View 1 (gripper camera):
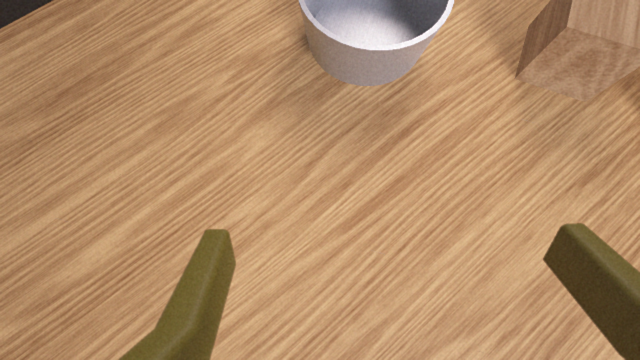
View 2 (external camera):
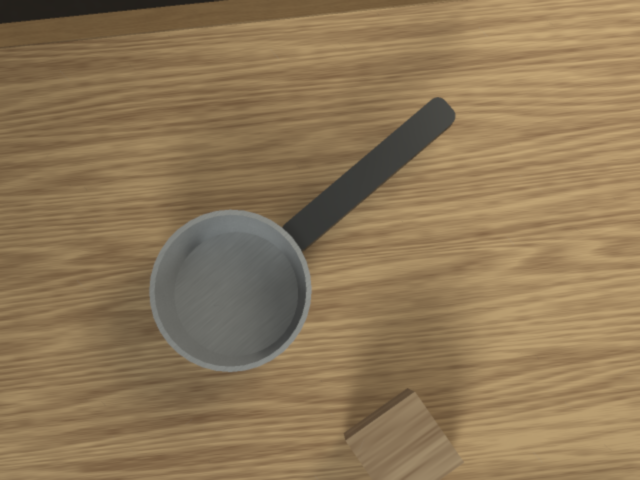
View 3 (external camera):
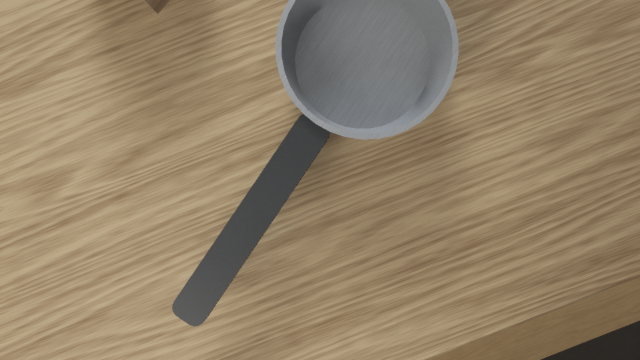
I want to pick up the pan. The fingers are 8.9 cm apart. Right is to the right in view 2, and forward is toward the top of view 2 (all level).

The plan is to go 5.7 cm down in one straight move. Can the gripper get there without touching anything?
Yes
